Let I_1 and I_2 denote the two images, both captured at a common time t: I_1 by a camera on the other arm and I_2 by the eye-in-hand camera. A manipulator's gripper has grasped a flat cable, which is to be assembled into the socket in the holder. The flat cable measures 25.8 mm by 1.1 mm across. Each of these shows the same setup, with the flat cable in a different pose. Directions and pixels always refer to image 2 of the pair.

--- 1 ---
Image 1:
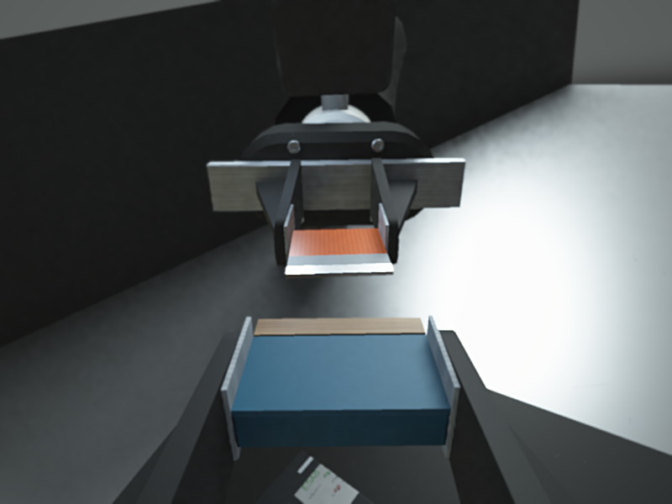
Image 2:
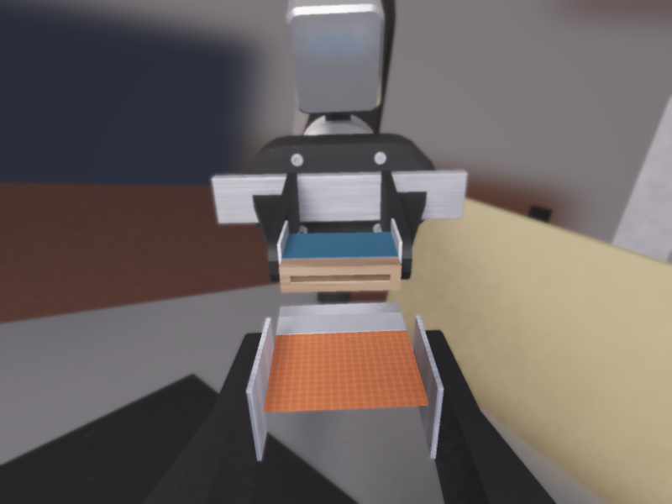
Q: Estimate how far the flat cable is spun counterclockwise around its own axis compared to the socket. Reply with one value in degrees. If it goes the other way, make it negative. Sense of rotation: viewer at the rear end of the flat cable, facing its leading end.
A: 0
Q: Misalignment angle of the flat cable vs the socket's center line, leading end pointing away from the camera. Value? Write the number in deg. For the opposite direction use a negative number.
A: 0
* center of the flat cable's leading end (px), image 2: (339, 306)
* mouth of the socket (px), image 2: (340, 279)
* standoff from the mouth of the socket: 18.8 mm

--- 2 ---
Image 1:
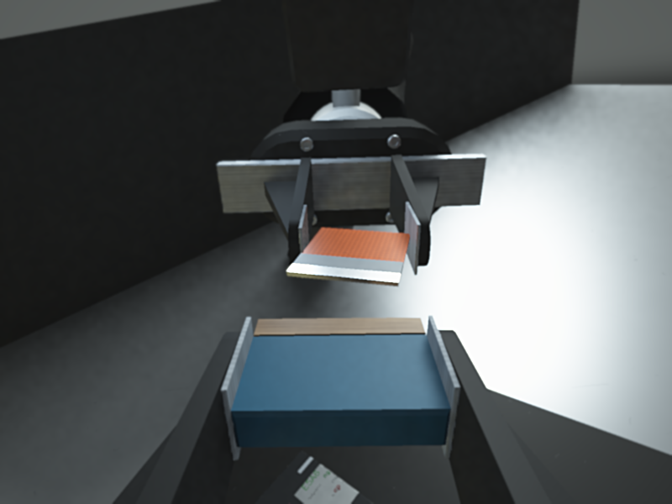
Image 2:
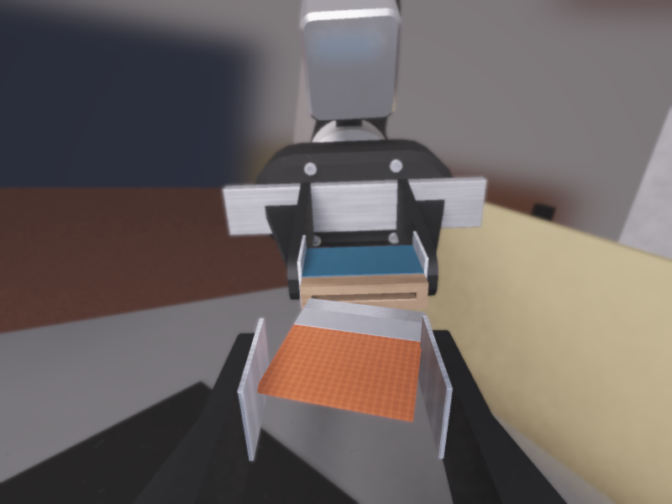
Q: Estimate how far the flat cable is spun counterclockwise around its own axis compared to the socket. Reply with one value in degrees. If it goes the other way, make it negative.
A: -1
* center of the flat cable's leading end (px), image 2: (365, 307)
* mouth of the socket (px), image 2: (364, 297)
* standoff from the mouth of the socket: 12.9 mm

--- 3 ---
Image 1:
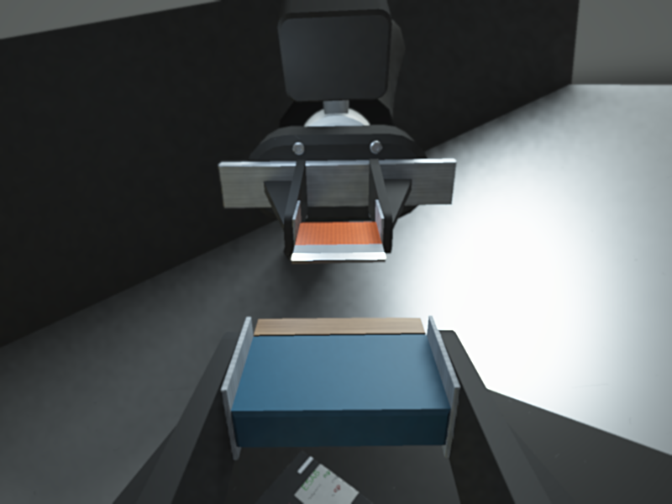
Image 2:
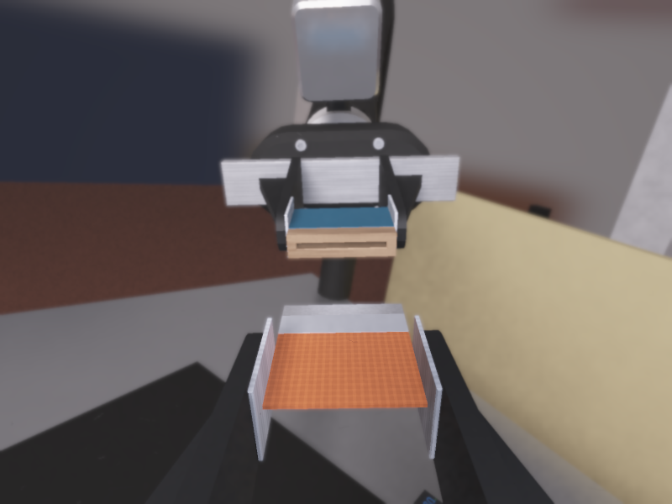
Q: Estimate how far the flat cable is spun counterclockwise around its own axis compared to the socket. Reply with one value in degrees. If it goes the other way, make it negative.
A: 0
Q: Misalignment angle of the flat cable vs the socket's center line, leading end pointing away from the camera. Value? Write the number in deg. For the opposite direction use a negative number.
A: 0
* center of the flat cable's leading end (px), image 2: (342, 306)
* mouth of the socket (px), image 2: (341, 245)
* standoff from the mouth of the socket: 33.0 mm

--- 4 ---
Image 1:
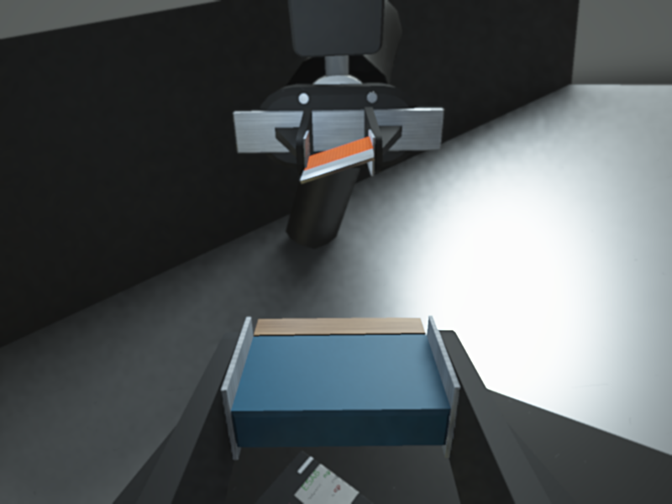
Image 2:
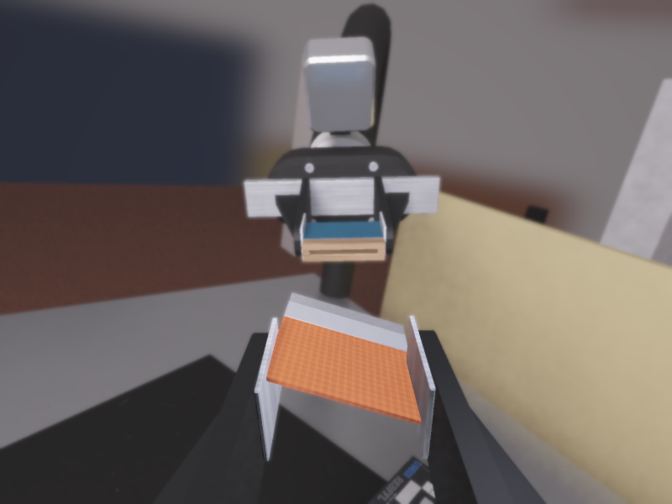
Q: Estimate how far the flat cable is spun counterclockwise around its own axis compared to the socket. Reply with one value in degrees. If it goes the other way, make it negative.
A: -18
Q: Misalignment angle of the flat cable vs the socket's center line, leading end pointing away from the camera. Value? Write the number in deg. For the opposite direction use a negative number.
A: 5
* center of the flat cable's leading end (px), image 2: (347, 311)
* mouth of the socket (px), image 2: (343, 252)
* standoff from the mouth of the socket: 67.1 mm
